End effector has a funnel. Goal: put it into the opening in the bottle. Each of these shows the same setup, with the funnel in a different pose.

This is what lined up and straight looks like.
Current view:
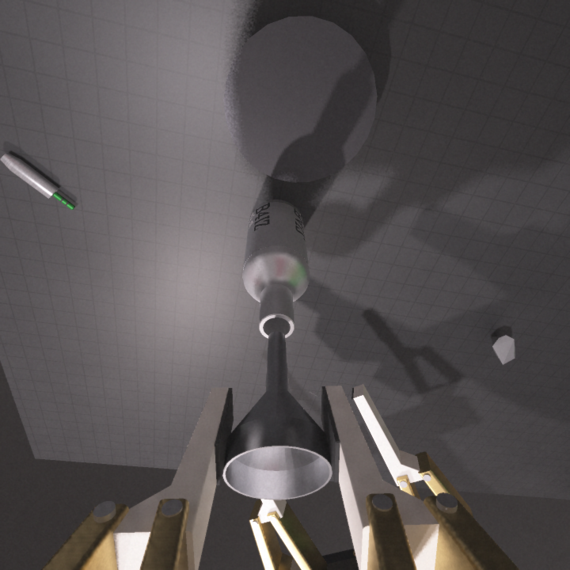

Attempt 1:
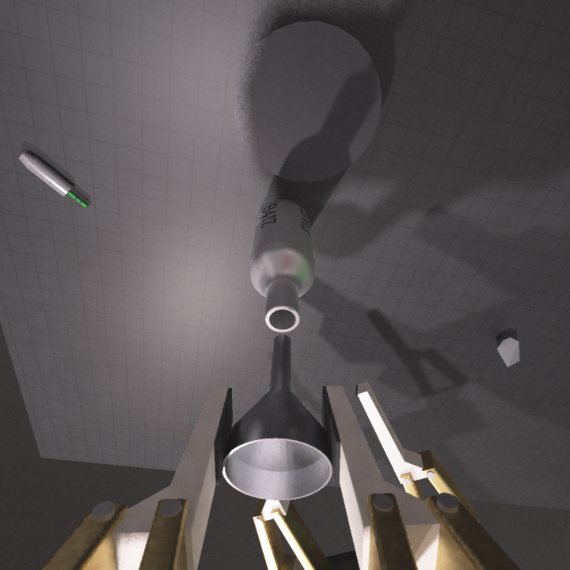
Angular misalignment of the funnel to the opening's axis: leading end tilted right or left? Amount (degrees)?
right, 1°
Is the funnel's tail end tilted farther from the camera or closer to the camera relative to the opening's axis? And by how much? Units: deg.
closer, 2°
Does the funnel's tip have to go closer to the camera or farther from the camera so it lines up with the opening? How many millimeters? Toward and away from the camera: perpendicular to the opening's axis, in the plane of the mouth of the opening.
closer, 2.7 mm
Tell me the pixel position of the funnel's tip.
(282, 340)
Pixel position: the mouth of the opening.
(282, 319)
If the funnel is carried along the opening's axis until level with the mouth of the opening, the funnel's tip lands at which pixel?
(282, 323)
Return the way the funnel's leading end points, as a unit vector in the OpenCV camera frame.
[0.01, -0.55, 0.84]

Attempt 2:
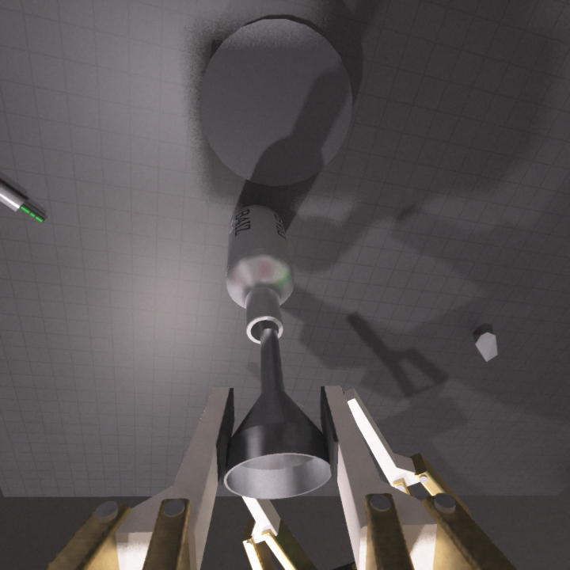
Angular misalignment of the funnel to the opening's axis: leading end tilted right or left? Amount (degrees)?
right, 1°
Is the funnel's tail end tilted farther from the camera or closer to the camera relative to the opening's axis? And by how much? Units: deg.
farther, 7°
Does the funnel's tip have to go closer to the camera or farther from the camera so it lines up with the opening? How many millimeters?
closer, 0.6 mm
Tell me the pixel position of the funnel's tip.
(269, 334)
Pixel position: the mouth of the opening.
(264, 330)
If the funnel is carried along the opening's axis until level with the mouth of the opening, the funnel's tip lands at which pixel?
(268, 331)
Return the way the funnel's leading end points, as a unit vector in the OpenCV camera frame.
[-0.09, -0.65, 0.75]

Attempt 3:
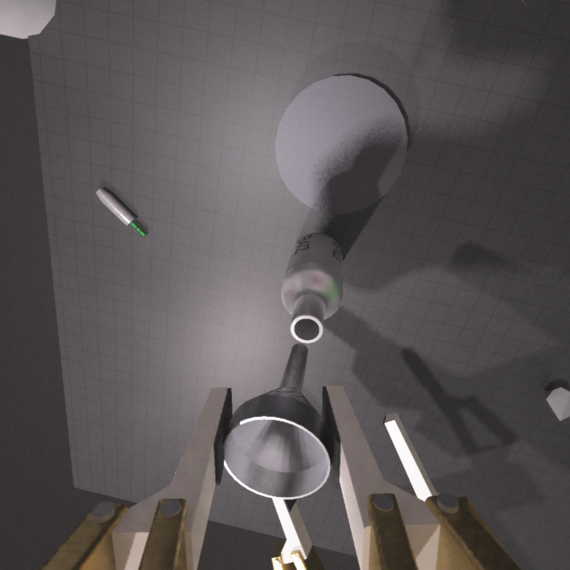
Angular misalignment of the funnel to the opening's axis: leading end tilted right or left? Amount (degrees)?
right, 3°
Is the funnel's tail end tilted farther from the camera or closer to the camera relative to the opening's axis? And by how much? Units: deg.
closer, 1°
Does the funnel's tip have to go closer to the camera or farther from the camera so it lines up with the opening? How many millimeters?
closer, 1.8 mm
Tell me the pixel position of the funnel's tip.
(299, 350)
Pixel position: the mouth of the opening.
(306, 329)
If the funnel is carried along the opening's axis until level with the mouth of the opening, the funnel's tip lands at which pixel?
(302, 331)
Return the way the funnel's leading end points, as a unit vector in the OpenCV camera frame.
[0.16, -0.40, 0.90]

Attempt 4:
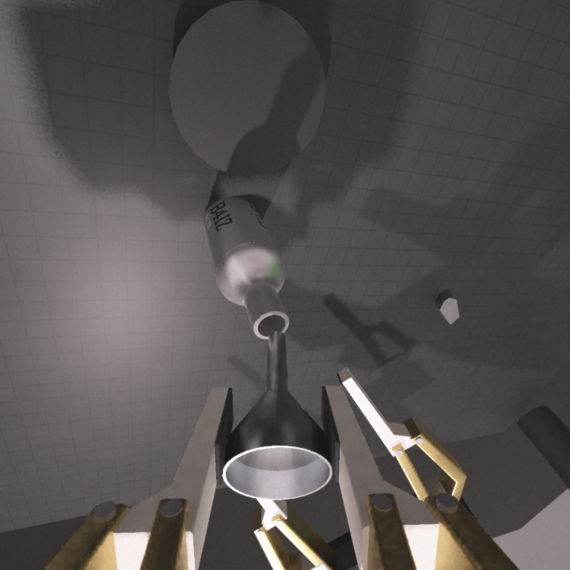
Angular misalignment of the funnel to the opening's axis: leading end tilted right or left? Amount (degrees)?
right, 15°
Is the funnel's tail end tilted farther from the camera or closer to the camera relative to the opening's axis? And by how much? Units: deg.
closer, 4°
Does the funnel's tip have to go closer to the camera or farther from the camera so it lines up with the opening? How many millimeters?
closer, 5.7 mm
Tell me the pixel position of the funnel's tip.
(276, 337)
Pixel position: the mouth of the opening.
(271, 326)
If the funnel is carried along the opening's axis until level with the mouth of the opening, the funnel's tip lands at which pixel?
(275, 333)
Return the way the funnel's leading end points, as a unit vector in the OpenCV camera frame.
[-0.03, -0.60, 0.80]
